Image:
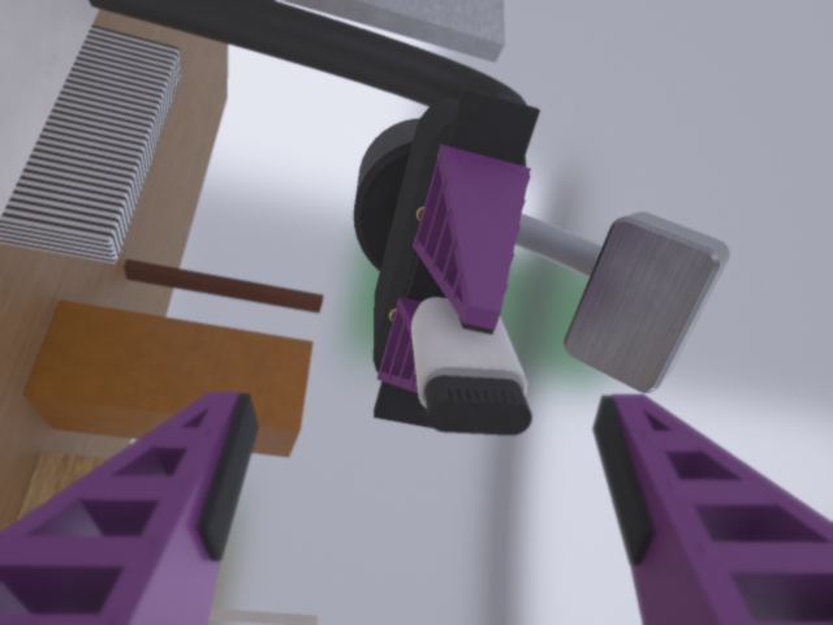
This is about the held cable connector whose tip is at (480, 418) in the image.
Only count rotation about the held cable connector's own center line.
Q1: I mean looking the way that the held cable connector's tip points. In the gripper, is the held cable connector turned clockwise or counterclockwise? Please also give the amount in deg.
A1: Clockwise, 9°
